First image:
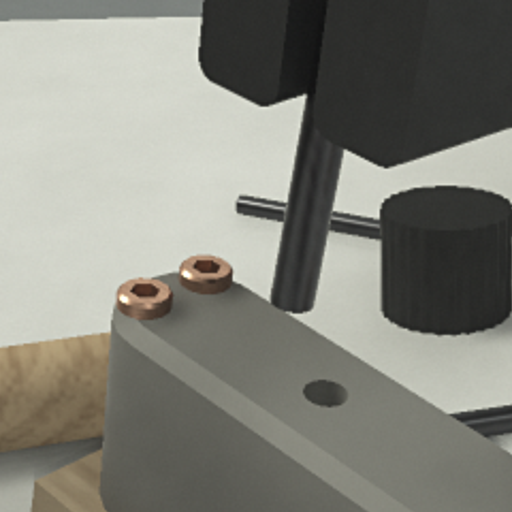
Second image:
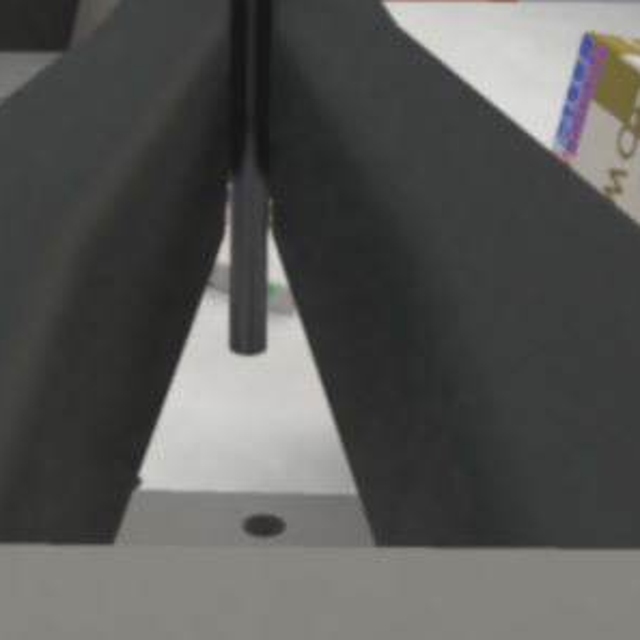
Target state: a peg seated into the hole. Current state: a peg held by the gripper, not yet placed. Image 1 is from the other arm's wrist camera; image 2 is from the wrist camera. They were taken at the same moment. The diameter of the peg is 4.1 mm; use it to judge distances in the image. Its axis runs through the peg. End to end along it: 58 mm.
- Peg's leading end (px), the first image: [292, 301]
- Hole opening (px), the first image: [325, 393]
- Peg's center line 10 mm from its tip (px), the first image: [310, 203]
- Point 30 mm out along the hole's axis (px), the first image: [367, 125]
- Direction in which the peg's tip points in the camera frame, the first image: [-0.19, 0.89, 0.41]
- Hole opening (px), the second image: [263, 525]
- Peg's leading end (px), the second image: [247, 347]
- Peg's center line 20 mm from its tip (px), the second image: [249, 171]
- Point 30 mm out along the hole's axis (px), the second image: [267, 251]
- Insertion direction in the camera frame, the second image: [-0.01, 0.97, 0.24]
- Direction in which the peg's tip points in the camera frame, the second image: [-0.01, 0.95, 0.30]
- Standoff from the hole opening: 15.5 mm
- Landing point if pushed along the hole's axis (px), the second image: [246, 479]
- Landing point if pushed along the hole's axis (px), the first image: [273, 439]
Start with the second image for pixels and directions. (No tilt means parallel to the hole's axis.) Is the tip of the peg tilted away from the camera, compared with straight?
Yes
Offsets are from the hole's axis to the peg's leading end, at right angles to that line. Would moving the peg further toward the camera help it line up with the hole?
Yes
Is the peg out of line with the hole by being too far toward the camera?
No
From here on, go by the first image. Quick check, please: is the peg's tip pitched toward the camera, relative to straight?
Yes
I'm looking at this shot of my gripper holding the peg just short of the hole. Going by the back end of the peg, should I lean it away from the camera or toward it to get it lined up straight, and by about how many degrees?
Toward the camera, 3°
